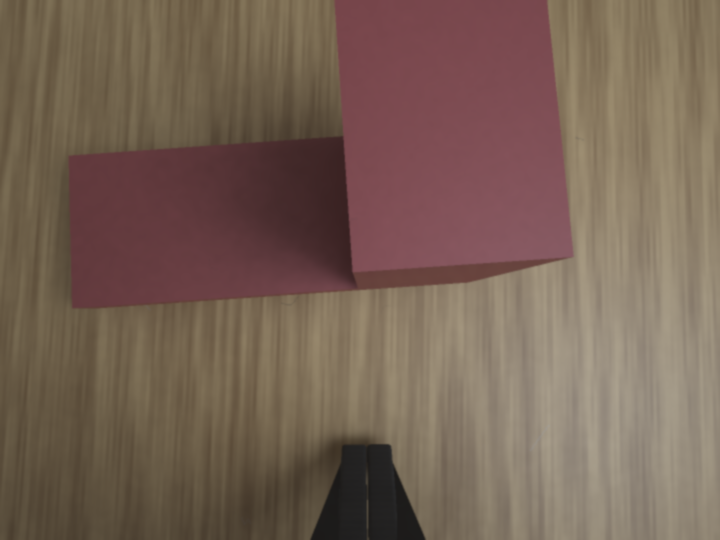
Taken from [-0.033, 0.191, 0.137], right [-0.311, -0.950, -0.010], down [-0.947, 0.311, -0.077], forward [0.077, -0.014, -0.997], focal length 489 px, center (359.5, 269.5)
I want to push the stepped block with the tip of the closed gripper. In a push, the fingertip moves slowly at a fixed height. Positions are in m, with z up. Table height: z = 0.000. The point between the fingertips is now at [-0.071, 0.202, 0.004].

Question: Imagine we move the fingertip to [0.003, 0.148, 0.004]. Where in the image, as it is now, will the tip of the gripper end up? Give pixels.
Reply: [469, 136]

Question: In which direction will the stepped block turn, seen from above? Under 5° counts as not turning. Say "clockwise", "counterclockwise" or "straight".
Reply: counterclockwise
